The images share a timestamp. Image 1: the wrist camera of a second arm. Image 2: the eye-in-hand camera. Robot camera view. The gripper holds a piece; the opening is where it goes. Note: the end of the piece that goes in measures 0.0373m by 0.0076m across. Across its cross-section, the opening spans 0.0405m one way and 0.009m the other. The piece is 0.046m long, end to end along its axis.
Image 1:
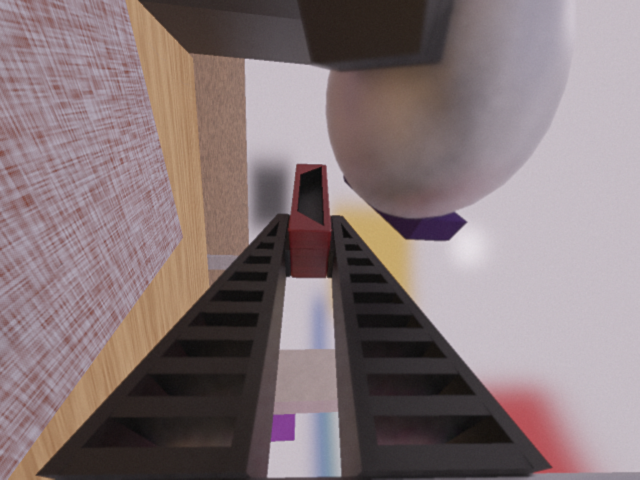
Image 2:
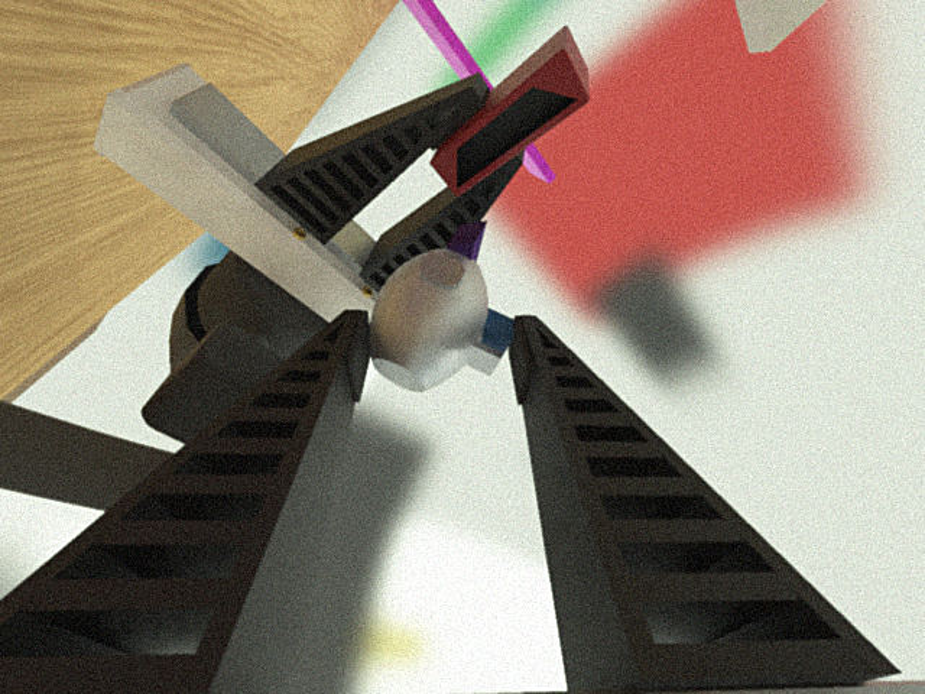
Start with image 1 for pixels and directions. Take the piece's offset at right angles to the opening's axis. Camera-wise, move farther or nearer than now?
Farther

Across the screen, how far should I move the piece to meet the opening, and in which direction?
23 mm to the left

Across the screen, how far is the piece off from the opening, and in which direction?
23 mm to the right

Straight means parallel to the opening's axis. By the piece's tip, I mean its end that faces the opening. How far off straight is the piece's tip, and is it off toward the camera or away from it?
17°, away from the camera

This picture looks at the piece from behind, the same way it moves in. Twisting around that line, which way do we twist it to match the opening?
Clockwise.

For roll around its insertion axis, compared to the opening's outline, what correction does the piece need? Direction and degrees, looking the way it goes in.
Clockwise 38°

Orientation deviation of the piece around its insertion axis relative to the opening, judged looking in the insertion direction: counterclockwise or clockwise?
counterclockwise
